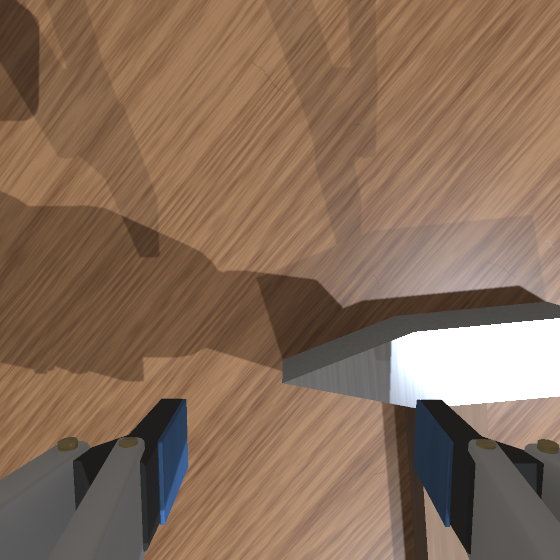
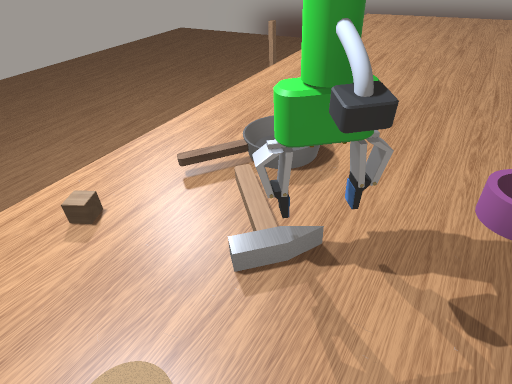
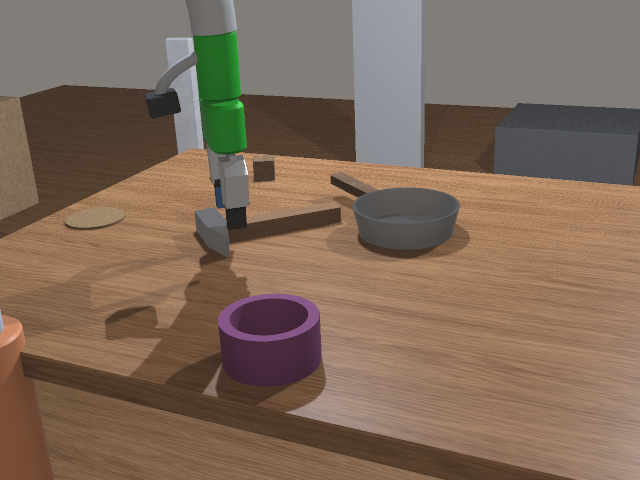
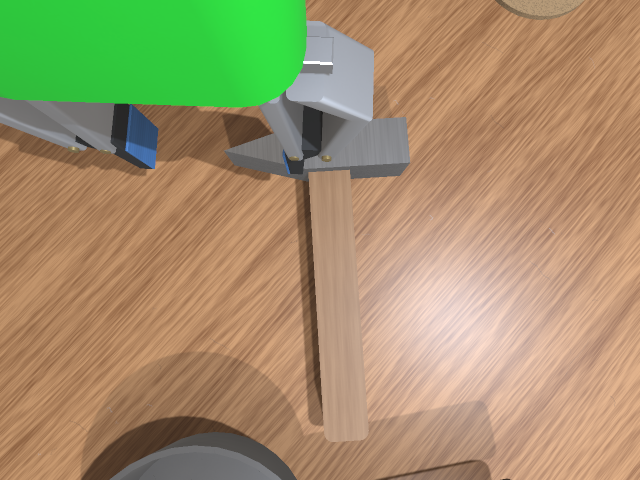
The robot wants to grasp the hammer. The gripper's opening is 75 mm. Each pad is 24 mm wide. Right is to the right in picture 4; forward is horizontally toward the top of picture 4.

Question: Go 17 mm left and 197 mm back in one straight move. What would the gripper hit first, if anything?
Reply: Nothing
